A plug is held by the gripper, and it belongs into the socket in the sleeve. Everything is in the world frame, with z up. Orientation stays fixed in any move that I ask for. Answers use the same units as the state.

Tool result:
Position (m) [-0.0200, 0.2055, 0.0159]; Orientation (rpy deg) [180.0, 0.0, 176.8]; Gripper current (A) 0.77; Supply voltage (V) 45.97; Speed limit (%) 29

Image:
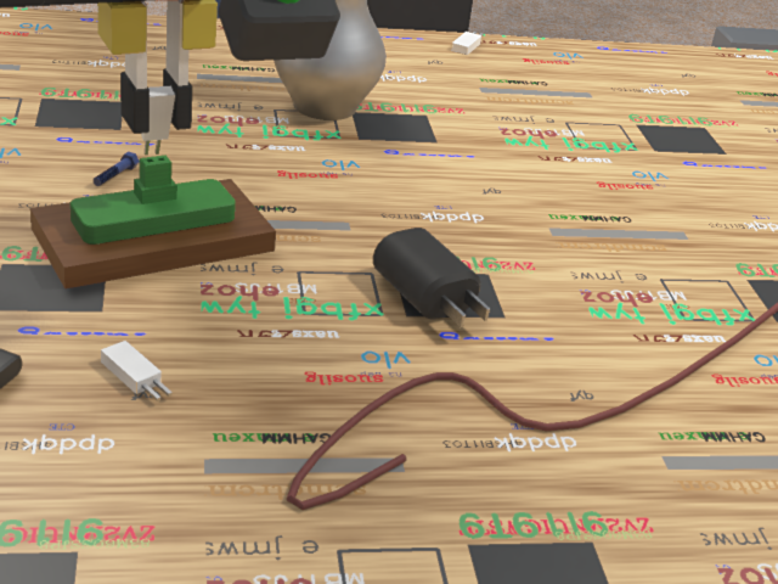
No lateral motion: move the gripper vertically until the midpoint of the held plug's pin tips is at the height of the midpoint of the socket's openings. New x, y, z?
[-0.0200, 0.2055, 0.0126]
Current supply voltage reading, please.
45.97 V
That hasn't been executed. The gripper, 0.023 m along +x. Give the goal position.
[0.0030, 0.2055, 0.0159]
